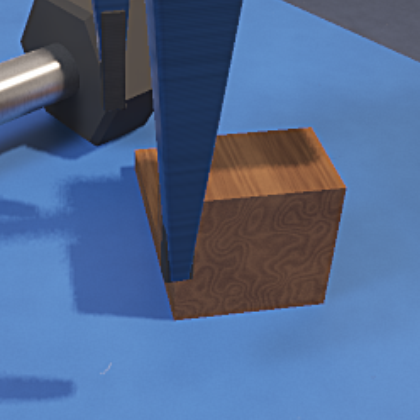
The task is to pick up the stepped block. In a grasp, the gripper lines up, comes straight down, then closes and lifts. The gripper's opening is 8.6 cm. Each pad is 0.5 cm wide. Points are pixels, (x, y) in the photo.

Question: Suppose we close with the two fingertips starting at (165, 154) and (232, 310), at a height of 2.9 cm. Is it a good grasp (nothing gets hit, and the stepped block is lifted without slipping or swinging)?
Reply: Yes.
